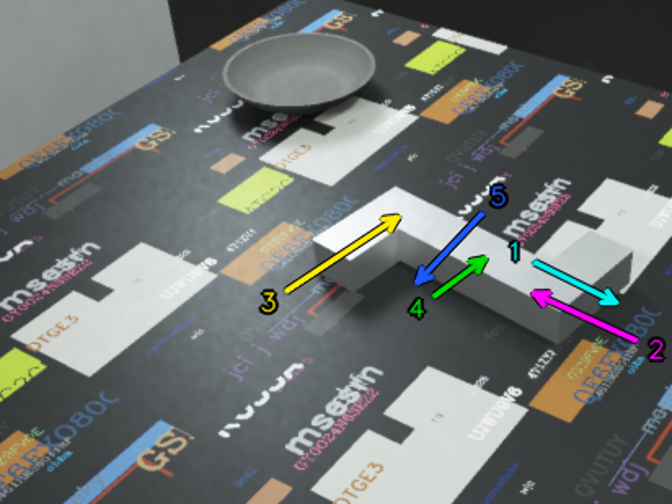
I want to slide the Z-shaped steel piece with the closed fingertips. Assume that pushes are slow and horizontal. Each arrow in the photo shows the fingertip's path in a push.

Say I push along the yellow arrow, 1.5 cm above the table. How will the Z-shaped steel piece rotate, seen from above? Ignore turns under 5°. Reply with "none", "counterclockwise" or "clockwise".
clockwise
